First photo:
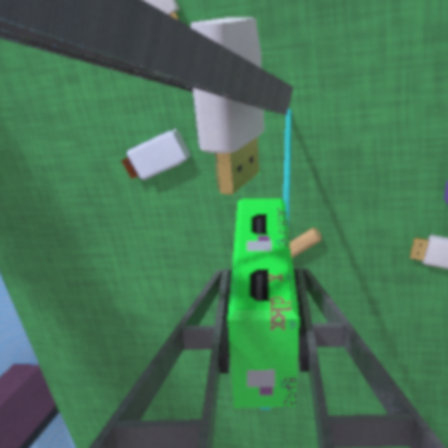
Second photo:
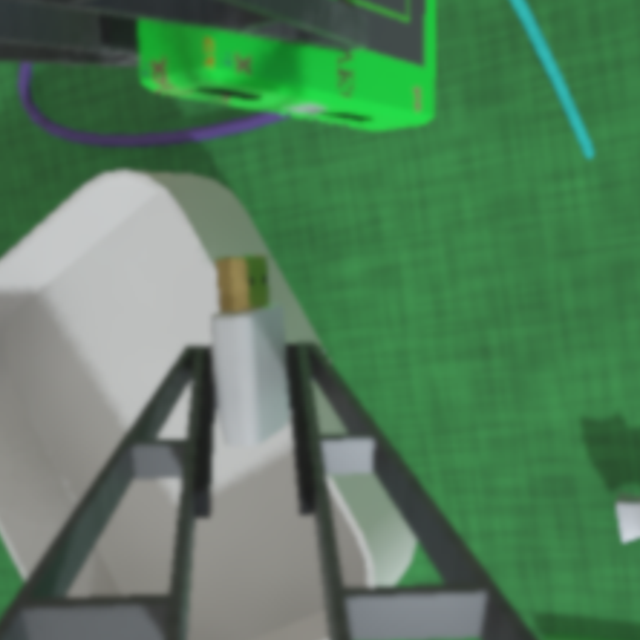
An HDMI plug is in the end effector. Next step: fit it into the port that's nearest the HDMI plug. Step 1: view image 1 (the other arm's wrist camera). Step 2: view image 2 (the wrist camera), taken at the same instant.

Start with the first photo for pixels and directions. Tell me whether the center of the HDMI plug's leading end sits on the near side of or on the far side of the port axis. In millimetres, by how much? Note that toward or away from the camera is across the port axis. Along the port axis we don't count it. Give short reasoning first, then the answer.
The first photo: leading end at (237, 182), port at (259, 284)
The second photo: leading end at (243, 255), port at (231, 94)
Let g be the gap along the axis, d the offset away from the first photo's camera, and s the offset to the right in the first photo
s ≈ -4.2 mm
In the first photo it looks 21.6 mm out along the axis: 0.84 g + 0.55 d + 0.01 s = 21.6
In the second photo it looks 1.5 mm across the axis (right is positive): 0.73 d - 0.69 s = 1.5
Solving: g = 27.0 mm, d = -1.9 mm
Answer: Near side, 1.9 mm
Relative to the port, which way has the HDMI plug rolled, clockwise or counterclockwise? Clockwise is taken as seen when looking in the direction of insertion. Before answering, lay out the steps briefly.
Across its leading end, its midline runs from (227, 181) to (247, 183)
Matched to the port, that would run from (226, 183) to (247, 182)
So it's rolled about 22° clockwise
Answer: Clockwise
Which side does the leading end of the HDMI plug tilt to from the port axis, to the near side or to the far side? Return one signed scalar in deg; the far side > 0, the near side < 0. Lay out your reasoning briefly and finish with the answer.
If it were straight, the HDMI plug would be seen about 68° from end-on
It's seen about 71° from end-on
Its rear end leans 71 - 68 = 3° to the far side, so its leading end points to the near side
Answer: -3
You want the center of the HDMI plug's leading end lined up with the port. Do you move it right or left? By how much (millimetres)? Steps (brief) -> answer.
Leading end at (237, 182), port at (259, 284)
Gap along the axis ≈ 27.2 mm
Pushed straight in, it lands at (241, 289)
Its miss has a component of 17.4 px left
Scale that way ≈ 4.12 px/mm
Offset = 17.4 / 4.12 = 4.2 mm
Answer: Right, 4.2 mm
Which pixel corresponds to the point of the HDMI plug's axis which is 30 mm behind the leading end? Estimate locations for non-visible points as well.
(225, 25)
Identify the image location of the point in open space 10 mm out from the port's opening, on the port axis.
(258, 248)
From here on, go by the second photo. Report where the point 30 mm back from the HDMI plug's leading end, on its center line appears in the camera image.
(256, 430)
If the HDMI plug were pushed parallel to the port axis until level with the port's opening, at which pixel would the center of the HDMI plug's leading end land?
(240, 88)
